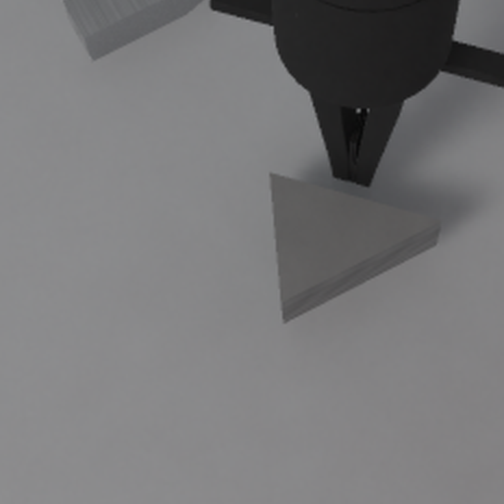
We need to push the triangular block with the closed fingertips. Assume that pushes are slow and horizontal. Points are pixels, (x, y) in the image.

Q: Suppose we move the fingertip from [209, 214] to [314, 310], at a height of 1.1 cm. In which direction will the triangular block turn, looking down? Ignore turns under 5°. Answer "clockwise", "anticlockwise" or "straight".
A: anticlockwise
